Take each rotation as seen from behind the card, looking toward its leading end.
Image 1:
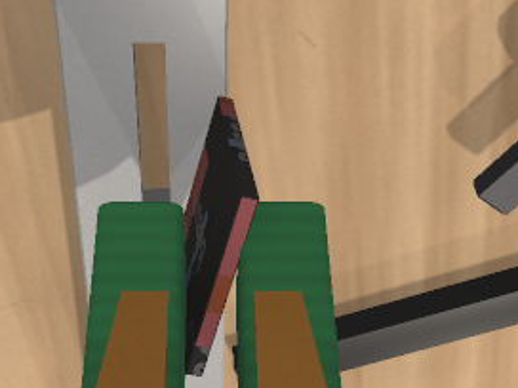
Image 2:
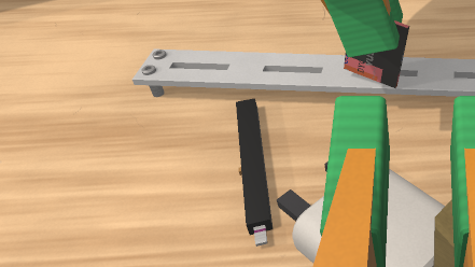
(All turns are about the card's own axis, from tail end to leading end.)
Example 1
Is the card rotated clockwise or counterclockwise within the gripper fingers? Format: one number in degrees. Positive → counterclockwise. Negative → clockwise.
-15.2

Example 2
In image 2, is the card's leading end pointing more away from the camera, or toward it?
away

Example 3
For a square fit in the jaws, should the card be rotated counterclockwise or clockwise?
counterclockwise
